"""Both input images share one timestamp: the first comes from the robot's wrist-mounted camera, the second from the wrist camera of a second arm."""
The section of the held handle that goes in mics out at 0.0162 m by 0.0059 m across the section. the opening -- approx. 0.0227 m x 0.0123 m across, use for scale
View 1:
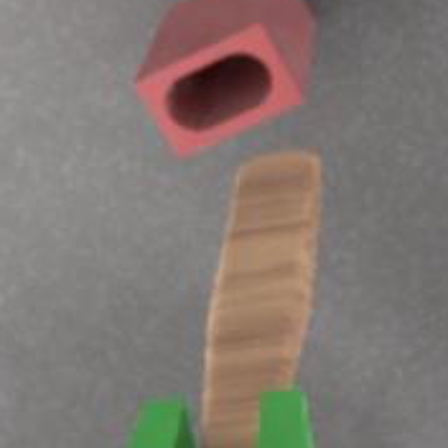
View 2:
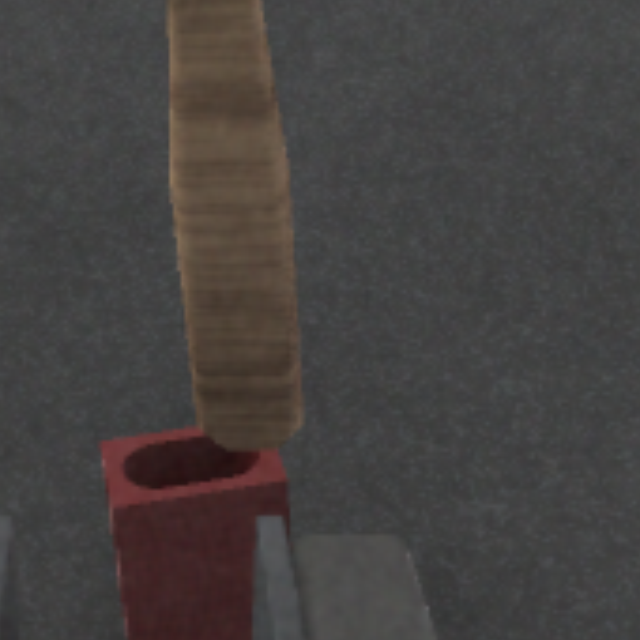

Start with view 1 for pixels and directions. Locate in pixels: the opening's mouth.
[218, 92]

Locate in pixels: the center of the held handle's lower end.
[282, 160]

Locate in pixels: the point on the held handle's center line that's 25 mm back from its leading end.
[270, 235]

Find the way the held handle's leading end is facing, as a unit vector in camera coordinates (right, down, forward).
[0.06, -0.53, 0.84]

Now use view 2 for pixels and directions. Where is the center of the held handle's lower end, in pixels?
[251, 441]

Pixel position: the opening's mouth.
[191, 460]

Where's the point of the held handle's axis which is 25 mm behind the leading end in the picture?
[240, 308]

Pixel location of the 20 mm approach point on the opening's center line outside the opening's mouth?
[181, 358]

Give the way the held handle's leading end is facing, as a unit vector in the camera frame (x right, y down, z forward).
[0.11, 0.74, 0.67]

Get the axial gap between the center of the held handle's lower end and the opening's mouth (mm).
12.0

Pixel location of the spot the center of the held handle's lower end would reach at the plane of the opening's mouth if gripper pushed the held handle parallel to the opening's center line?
[255, 502]

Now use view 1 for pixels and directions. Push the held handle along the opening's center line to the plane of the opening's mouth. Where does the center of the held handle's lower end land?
[287, 131]

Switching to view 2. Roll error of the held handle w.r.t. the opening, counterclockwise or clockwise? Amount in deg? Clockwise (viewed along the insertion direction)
15° clockwise

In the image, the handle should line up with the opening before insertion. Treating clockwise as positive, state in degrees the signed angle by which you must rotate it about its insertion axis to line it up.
-15°

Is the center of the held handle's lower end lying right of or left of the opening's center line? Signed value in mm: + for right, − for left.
9.7

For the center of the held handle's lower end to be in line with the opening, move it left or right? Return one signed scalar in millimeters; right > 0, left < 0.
-9.7

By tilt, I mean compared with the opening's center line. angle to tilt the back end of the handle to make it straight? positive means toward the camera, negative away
-3°

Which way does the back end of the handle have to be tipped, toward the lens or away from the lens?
Away from the lens

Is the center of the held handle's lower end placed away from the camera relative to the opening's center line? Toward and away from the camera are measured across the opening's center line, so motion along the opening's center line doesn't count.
No

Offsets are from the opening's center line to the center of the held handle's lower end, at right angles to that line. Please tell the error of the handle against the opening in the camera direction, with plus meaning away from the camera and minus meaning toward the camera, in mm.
-12.3 mm

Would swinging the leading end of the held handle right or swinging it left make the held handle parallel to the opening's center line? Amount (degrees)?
1° left
